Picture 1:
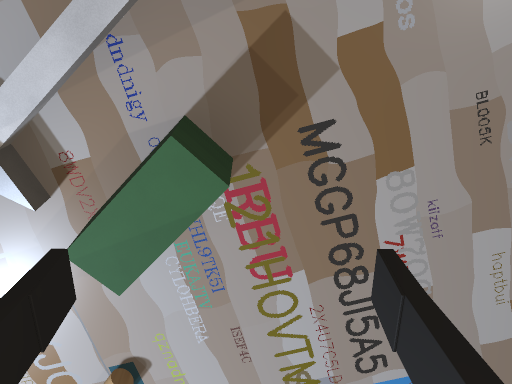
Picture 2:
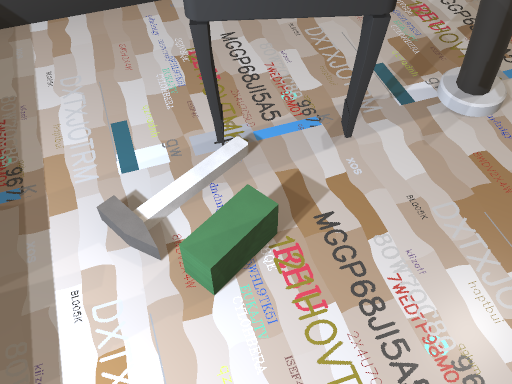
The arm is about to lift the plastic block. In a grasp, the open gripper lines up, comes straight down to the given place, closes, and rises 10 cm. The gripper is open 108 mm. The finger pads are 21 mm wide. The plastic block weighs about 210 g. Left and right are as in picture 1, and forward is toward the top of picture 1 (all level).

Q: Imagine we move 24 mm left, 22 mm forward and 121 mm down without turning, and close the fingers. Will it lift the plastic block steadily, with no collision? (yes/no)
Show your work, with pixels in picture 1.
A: Open fingertips: (104, 131) and (285, 131)
Their height above the table: 31 mm
Way in: clear.
The fingers overlap it by 22 mm from their tips.
They meet a corner or a slope.
That's too steep for friction to hold.
Answer: no

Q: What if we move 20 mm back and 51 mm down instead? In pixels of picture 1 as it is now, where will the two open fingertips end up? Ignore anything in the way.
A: (119, 251) and (342, 252)

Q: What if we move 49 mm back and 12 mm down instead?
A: (101, 356) and (354, 356)

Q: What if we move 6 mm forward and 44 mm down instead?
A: (108, 209) and (349, 209)

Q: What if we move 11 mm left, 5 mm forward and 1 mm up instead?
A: (37, 264) and (343, 264)

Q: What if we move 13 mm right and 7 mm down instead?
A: (115, 264) and (404, 264)

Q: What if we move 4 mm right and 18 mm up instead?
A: (65, 304) and (401, 304)
